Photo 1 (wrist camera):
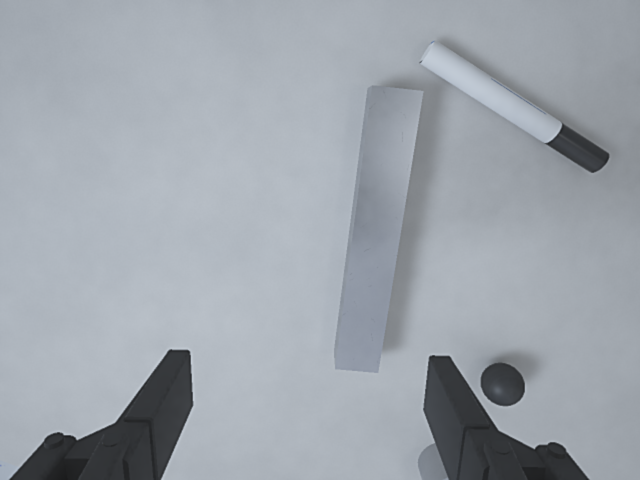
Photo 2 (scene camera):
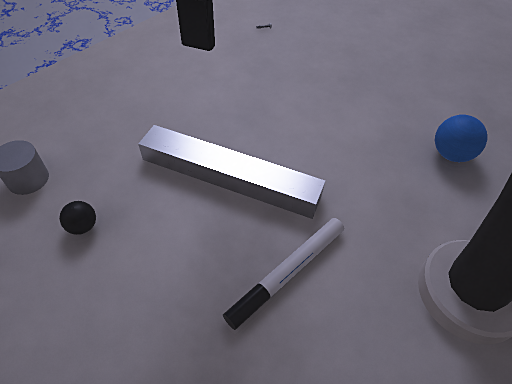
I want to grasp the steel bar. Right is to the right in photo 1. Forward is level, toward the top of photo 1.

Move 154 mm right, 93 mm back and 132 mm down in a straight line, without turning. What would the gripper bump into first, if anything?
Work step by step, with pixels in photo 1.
Path of the gripper's tip: (309, 381) to (522, 386)
Height above the table: 159 mm to 27 mm
Nothing is in the way.
Answer: Nothing
